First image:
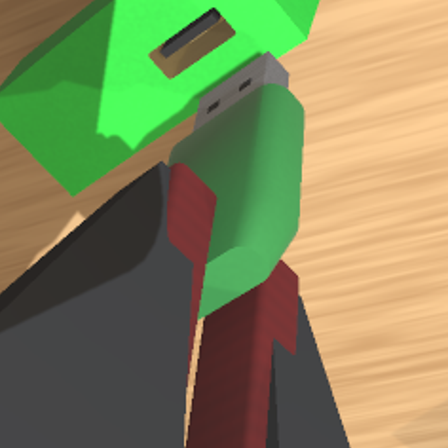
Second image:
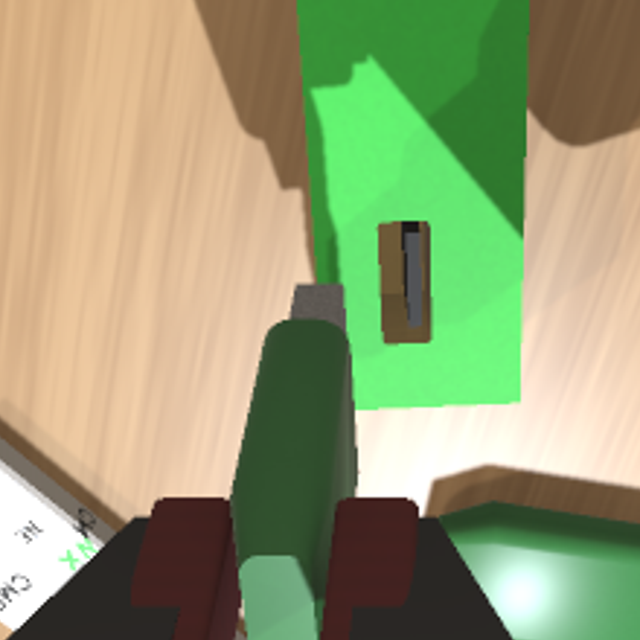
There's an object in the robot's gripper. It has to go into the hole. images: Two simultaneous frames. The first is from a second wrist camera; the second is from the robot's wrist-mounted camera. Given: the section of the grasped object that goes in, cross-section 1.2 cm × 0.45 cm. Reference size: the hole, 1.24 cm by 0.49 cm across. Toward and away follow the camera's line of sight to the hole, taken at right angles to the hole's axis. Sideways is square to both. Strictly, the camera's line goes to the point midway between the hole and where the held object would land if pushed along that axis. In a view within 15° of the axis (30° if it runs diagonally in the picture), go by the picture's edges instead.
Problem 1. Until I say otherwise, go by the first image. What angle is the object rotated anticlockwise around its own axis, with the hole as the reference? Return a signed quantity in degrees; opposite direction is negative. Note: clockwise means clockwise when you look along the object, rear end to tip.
0
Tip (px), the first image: (244, 86)
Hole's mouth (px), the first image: (191, 44)
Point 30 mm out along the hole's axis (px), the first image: (128, 161)
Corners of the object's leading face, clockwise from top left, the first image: (199, 98), (268, 49), (290, 73), (220, 121)
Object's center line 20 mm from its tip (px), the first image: (230, 170)
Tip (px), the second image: (323, 339)
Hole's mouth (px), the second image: (405, 284)
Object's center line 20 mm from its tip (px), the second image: (305, 460)
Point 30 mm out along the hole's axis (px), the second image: (424, 441)
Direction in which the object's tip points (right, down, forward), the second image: [0.00, -0.66, 0.76]
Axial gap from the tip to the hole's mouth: 4 mm
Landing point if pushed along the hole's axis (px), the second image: (323, 323)
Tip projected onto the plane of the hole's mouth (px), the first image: (249, 73)
